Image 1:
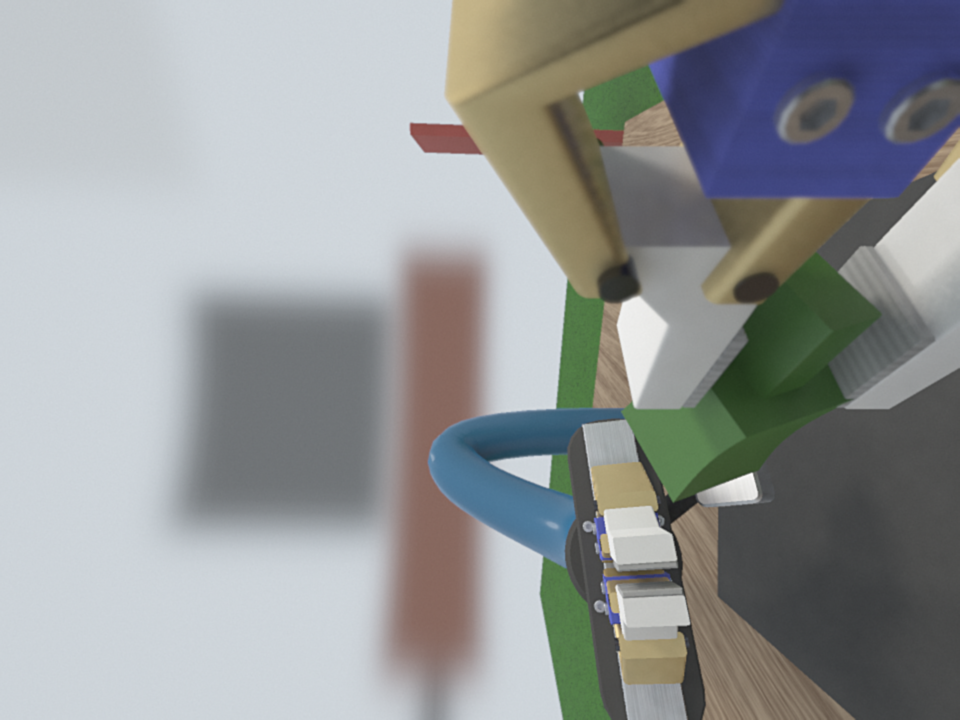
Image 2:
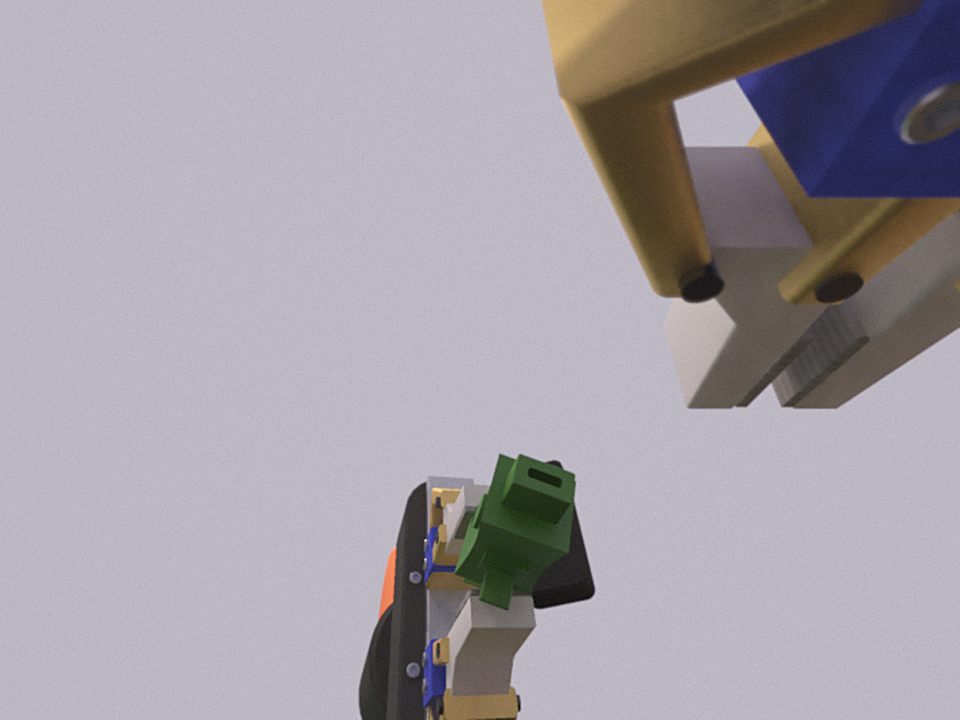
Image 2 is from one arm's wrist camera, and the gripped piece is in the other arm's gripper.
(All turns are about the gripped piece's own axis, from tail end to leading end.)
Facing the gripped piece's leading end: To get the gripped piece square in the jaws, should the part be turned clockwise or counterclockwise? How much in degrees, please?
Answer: Counterclockwise, 18.9 deg
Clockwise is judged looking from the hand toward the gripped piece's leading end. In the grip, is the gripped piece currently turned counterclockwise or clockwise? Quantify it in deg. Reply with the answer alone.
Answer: Counterclockwise, 18.9 deg
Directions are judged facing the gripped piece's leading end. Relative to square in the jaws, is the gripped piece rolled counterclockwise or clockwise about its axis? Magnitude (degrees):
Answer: Clockwise, 18.9 deg
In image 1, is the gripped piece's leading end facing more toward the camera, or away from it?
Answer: Away
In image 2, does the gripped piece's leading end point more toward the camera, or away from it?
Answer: Toward
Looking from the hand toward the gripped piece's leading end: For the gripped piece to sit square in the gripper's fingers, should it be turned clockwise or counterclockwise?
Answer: Clockwise
